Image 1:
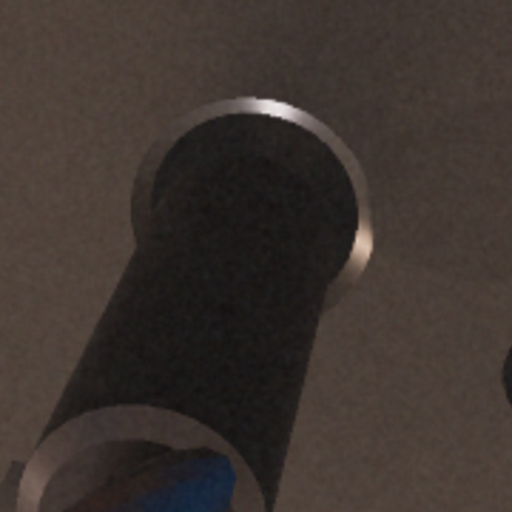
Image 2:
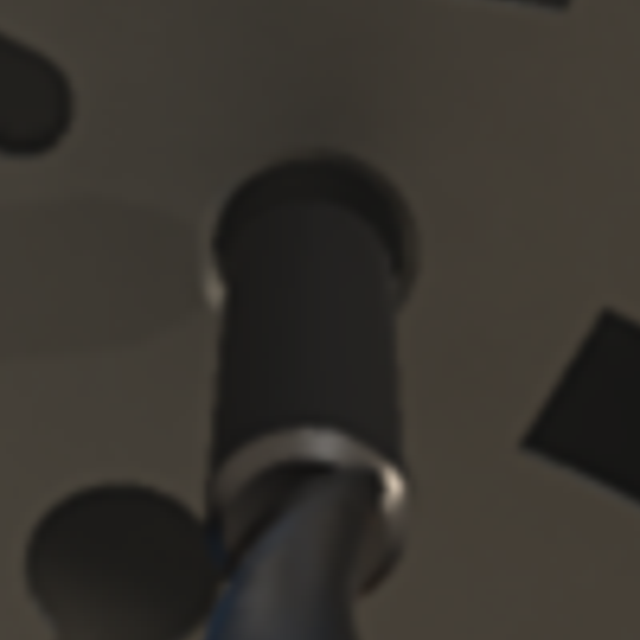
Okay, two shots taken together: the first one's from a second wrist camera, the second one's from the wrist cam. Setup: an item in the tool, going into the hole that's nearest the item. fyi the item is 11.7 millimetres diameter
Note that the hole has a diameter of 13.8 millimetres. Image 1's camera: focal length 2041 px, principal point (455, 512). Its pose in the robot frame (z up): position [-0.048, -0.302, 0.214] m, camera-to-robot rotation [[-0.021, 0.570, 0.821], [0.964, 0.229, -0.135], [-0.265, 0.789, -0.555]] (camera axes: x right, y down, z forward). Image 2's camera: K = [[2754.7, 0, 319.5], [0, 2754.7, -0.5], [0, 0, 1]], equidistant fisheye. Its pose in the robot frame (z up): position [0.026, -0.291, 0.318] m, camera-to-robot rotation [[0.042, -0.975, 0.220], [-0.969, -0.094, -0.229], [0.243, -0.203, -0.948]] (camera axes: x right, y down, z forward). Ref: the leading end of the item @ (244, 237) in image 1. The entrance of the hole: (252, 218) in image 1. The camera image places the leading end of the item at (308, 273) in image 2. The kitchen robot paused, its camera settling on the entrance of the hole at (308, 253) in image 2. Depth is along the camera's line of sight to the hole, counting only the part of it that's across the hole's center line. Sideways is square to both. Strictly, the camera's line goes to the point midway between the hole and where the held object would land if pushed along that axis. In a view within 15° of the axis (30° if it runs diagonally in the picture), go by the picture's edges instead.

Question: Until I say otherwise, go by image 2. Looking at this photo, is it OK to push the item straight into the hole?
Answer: Yes. It's lined up and straight, so slide it straight in.
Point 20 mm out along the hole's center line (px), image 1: (211, 332)
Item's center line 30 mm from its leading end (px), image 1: (172, 435)
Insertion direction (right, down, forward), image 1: [0.03, -0.45, 0.89]
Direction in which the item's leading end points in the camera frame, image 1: [0.03, -0.45, 0.89]
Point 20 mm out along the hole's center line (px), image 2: (306, 363)
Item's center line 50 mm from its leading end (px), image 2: (305, 611)
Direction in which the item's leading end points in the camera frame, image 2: [0.00, -0.27, 0.96]
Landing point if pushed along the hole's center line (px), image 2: (308, 253)
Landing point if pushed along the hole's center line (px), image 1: (252, 217)
